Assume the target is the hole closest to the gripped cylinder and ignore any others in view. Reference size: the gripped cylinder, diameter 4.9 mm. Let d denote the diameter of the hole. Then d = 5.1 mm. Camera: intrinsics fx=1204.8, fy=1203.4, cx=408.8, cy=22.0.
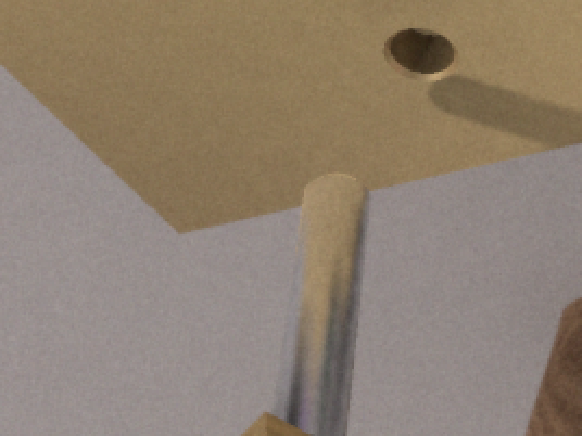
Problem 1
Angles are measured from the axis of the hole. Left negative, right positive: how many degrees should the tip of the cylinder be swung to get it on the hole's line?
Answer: 6°
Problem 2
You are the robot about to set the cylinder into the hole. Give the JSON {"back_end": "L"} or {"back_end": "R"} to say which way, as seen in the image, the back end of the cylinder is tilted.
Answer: {"back_end": "R"}
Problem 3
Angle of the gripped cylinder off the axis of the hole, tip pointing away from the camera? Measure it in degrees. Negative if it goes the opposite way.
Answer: -1
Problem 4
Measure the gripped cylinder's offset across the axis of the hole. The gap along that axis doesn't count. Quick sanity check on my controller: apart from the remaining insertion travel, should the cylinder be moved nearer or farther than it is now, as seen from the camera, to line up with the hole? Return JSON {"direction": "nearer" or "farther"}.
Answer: {"direction": "nearer"}
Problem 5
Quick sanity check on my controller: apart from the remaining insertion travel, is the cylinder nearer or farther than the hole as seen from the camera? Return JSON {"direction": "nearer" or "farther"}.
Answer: {"direction": "farther"}
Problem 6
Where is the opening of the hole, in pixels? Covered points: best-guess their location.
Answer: [421, 55]
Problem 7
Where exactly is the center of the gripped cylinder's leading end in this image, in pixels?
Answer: [339, 185]
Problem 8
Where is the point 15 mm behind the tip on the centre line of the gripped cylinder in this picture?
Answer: [314, 375]
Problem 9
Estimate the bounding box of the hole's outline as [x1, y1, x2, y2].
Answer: [389, 32, 453, 77]
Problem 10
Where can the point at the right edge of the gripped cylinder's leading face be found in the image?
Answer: [360, 188]
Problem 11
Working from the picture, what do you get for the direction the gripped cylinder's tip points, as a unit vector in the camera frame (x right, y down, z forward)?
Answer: [0.06, -0.73, 0.68]
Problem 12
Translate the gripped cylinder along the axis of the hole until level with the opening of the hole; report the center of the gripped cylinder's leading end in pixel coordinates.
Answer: [368, 67]
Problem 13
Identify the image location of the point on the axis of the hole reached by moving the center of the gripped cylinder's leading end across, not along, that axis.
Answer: [395, 174]
